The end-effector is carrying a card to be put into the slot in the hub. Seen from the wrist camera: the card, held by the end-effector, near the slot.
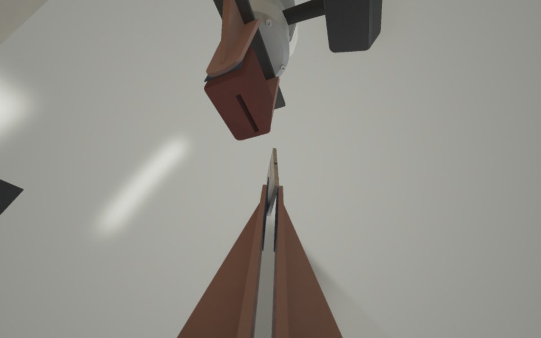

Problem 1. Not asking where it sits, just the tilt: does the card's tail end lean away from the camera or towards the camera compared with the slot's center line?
Towards
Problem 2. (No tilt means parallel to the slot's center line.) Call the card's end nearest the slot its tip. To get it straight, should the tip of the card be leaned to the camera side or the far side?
Lean it 10° to the camera side.
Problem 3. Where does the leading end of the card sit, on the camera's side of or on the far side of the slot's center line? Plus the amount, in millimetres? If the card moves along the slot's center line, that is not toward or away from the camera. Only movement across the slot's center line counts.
Far side, 28 mm
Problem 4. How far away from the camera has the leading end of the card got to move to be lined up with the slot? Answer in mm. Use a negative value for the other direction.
-28
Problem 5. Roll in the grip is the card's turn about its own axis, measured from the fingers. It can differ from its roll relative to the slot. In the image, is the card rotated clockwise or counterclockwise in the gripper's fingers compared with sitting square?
clockwise
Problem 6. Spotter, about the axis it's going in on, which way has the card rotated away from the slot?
Clockwise
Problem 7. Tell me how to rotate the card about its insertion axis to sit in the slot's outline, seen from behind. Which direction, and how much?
Counterclockwise, 30 degrees
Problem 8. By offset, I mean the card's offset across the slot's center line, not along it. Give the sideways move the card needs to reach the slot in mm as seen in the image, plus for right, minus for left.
-17 mm
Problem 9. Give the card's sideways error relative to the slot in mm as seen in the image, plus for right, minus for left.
+17 mm
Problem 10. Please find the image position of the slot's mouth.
(248, 114)
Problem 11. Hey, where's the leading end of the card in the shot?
(271, 163)
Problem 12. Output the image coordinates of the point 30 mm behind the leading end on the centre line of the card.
(272, 199)
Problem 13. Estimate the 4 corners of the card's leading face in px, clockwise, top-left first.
(272, 147), (276, 148), (269, 177), (266, 177)
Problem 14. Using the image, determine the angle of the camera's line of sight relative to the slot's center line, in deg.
35 degrees
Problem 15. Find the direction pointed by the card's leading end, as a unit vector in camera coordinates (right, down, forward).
[-0.01, -0.63, 0.78]
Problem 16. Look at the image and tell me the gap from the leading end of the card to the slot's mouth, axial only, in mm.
8 mm
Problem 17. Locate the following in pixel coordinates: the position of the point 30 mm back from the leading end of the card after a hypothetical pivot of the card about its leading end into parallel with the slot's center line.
(268, 204)
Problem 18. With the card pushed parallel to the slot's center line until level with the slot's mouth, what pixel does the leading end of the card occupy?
(271, 154)
